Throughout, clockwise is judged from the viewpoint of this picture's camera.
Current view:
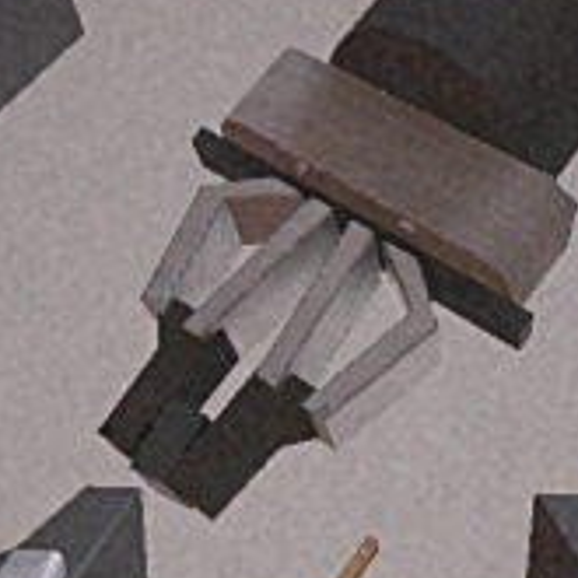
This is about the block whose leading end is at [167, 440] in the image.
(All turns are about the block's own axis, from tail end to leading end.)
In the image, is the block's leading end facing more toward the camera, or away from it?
toward

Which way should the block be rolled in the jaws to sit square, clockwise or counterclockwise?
clockwise
